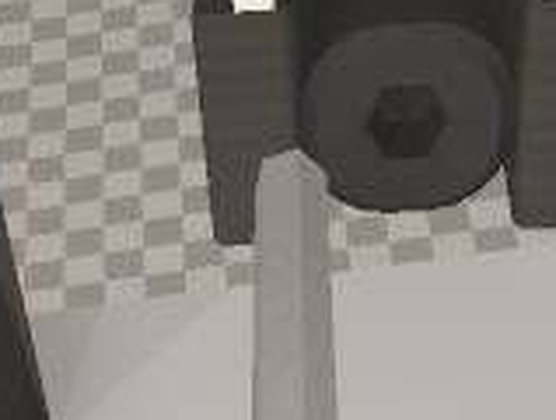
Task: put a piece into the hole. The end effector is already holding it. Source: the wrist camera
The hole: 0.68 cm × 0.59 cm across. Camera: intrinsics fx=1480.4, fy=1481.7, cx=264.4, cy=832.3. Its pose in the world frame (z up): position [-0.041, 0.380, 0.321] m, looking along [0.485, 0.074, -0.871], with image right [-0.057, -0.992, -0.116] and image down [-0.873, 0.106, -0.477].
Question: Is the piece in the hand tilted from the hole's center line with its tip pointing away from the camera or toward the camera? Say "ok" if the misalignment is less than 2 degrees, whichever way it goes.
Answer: ok
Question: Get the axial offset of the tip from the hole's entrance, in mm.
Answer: 8.5
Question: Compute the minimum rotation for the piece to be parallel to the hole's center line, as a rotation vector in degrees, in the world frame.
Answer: [0, 0, -2]
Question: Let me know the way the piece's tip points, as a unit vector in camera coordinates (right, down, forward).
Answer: [0.00, -0.78, 0.62]
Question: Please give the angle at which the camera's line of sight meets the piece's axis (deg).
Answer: 27.7
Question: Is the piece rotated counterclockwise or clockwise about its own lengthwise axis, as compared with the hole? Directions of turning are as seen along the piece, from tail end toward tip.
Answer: Counterclockwise
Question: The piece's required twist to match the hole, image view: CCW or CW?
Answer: CW
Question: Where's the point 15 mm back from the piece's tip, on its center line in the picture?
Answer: (291, 284)
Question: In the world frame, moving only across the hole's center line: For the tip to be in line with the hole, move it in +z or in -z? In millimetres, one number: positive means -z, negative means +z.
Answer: 0.8
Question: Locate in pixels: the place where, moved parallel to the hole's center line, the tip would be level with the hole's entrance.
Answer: (292, 130)
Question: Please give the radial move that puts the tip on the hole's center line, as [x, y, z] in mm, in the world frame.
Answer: [-0.8, -9.6, -0.8]
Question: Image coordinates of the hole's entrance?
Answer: (407, 128)
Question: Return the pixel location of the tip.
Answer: (290, 181)
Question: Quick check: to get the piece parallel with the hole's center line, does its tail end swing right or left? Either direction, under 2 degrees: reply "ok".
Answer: ok
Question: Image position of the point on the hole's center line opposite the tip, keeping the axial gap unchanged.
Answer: (410, 180)
